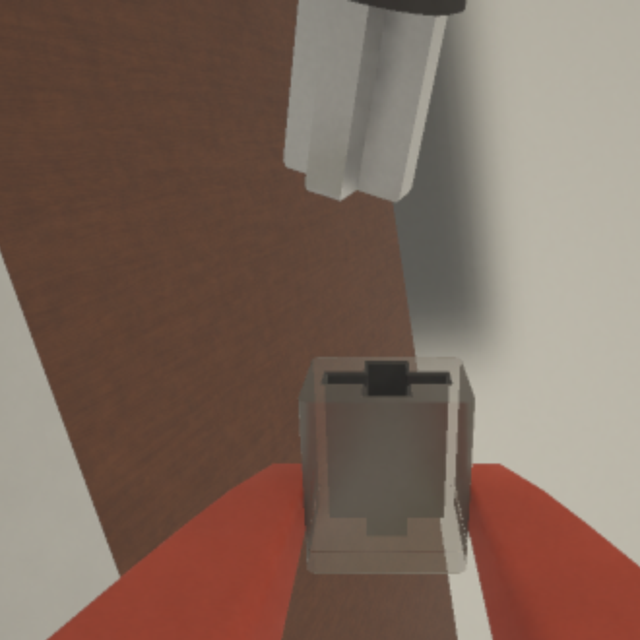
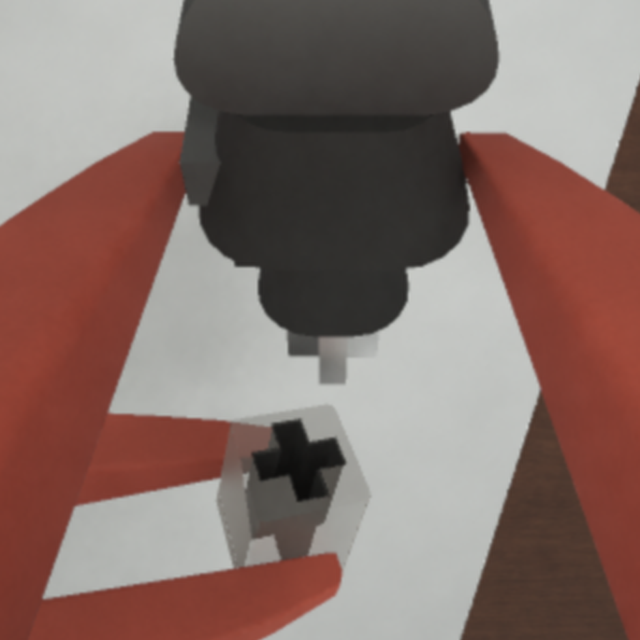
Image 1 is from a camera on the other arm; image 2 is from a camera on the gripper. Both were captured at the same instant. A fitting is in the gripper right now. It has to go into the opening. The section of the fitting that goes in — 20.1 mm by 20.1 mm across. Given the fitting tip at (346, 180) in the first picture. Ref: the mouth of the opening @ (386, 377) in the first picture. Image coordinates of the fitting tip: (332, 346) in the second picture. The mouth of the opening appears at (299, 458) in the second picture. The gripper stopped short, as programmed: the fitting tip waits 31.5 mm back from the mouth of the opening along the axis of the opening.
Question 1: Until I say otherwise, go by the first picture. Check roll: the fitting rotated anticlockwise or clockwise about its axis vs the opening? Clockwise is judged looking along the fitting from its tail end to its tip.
clockwise
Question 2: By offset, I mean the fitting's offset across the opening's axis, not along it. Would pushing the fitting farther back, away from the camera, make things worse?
Yes
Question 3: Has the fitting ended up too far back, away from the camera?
Yes
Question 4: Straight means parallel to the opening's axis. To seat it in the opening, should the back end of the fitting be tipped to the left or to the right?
left
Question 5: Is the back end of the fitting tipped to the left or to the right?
right
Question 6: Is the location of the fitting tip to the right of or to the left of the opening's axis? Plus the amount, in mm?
6.3 mm left
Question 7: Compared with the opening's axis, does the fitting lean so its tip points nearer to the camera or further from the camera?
further
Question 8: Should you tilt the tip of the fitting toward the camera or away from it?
toward
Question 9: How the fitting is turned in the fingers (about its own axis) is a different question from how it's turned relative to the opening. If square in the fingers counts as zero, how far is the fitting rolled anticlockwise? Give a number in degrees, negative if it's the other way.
0
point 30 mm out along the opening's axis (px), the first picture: (386, 191)
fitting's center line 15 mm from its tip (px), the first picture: (362, 77)
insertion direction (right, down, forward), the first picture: [0.00, 0.91, 0.42]
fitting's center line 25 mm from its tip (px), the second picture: (333, 287)
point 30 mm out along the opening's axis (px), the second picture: (322, 374)
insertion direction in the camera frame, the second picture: [-0.19, 0.82, 0.54]
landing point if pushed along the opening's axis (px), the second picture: (308, 433)
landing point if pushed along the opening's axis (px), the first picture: (351, 370)
